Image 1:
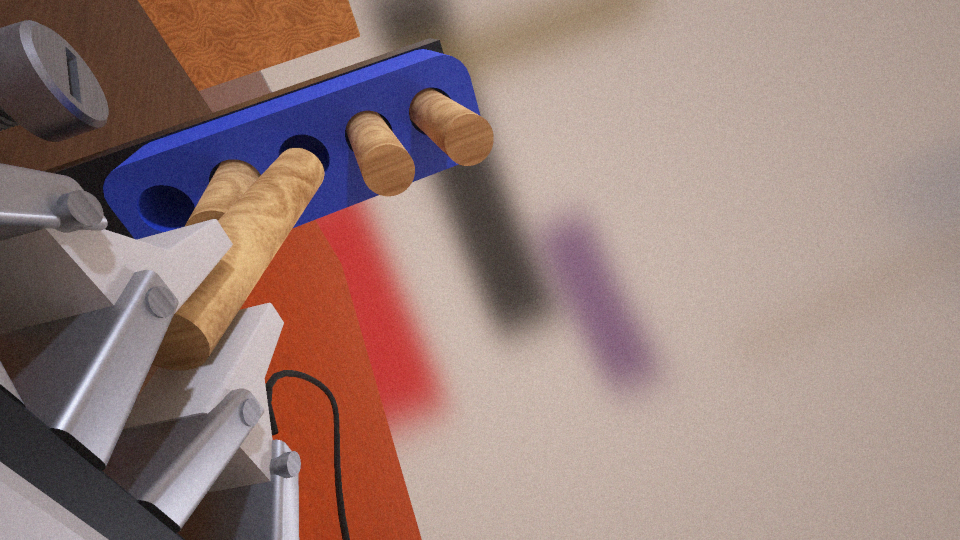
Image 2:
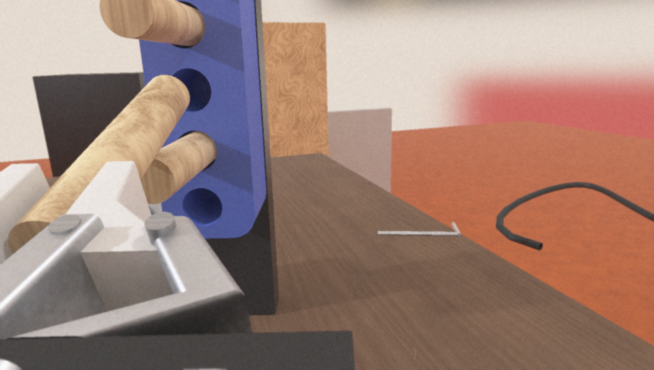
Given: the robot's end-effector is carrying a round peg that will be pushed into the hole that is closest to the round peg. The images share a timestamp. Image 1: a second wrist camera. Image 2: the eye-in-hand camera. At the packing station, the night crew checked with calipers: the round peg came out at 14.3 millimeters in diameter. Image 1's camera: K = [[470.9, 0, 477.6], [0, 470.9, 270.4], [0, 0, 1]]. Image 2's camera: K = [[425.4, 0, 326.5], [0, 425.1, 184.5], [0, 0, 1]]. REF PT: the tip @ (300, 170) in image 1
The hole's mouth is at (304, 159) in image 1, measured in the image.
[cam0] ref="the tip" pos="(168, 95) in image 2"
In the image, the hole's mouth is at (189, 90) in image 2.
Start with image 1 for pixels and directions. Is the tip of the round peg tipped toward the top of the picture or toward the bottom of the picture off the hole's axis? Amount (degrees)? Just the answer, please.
5.3° up

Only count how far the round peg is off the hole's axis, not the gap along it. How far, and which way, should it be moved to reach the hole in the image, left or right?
1 mm right

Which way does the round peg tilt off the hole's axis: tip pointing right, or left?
Right

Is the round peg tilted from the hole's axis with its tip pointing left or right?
Right

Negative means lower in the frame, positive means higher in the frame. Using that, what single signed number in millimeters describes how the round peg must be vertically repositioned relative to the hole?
-1 mm

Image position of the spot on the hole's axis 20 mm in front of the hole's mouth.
(304, 175)

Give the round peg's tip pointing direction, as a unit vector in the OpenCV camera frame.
[-0.01, -0.56, 0.83]

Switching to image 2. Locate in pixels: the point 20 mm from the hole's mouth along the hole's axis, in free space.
(171, 94)

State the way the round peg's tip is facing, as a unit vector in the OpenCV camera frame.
[-0.01, -0.56, 0.83]

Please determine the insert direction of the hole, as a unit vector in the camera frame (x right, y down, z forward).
[0.00, -0.27, 0.96]

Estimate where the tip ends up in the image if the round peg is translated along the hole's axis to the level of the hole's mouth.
(185, 91)

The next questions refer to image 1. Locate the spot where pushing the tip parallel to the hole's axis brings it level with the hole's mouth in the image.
(301, 155)
